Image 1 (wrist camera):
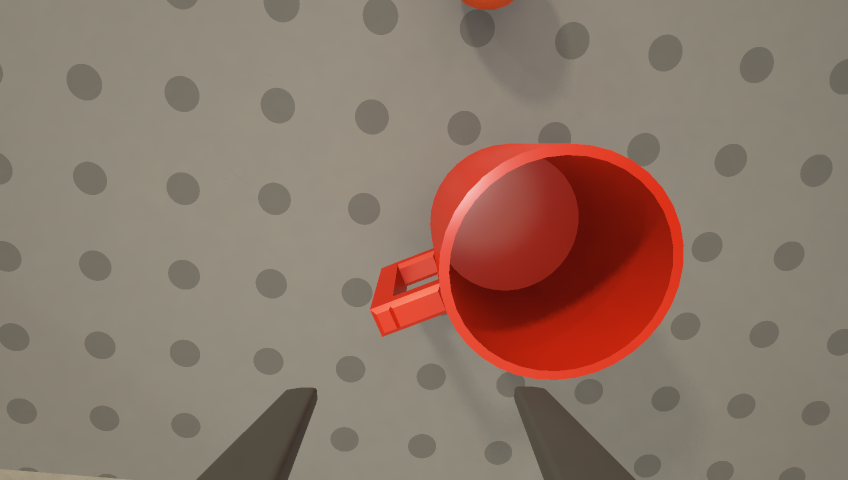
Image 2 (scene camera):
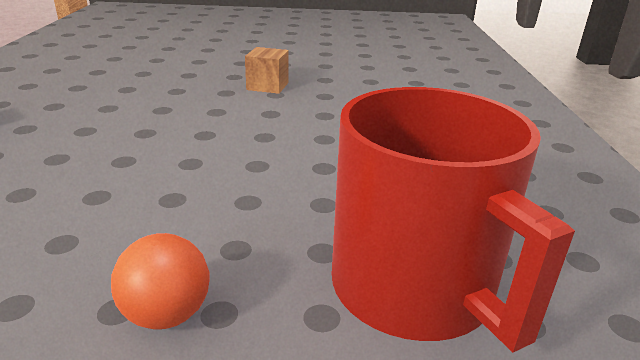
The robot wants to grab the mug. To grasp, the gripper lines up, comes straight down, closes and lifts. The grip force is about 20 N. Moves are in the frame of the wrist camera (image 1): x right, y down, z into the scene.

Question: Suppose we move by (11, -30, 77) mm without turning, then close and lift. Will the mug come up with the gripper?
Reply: Yes
